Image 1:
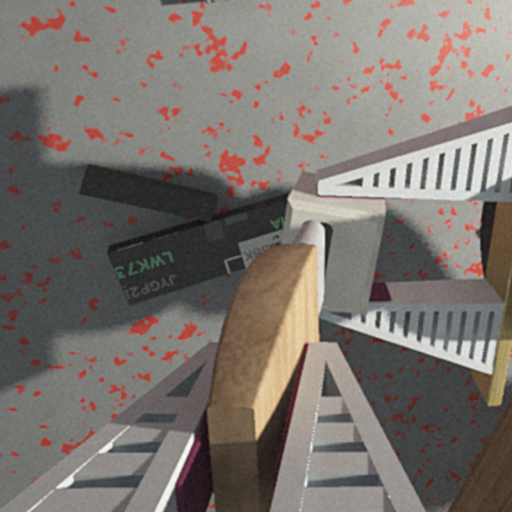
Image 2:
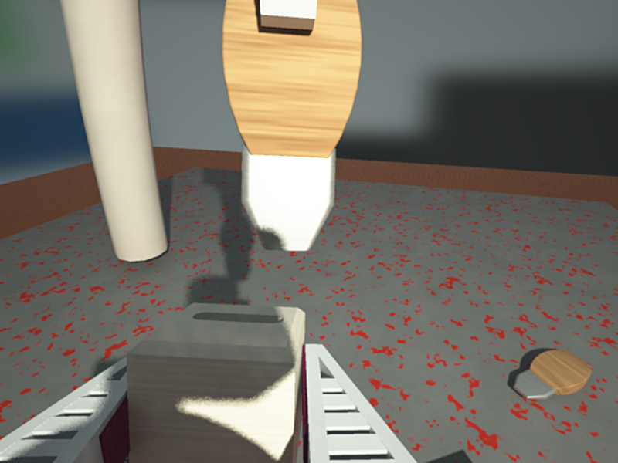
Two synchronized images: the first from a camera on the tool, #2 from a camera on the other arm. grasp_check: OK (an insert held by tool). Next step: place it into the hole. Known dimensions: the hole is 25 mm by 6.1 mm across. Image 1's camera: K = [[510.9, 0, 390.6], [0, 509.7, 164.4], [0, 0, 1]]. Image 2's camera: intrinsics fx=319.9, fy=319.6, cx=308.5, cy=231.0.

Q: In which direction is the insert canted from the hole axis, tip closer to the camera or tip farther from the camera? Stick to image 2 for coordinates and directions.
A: Closer
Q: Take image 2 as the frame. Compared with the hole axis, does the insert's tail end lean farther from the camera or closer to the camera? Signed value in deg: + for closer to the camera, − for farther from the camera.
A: -3
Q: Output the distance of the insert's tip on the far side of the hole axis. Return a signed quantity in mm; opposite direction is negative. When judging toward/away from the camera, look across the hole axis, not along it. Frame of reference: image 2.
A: -2.8
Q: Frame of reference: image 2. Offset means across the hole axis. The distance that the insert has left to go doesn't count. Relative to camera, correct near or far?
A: Far
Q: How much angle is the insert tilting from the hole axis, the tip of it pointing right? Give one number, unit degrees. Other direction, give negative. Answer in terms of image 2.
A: 0
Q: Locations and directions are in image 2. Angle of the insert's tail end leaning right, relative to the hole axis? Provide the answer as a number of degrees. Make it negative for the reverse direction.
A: 0
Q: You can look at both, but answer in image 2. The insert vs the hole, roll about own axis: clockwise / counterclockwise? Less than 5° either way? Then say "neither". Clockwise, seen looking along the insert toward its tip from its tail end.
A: Counterclockwise
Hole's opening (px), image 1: (319, 257)
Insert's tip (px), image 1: (319, 245)
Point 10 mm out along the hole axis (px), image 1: (315, 271)
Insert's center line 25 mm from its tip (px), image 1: (303, 287)
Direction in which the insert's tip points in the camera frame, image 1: [0.02, -0.25, 0.97]
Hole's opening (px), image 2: (238, 317)
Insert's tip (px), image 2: (287, 249)
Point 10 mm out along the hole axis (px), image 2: (238, 281)
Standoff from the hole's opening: 19.4 mm
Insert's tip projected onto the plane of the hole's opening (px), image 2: (285, 320)
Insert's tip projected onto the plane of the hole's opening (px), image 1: (325, 220)
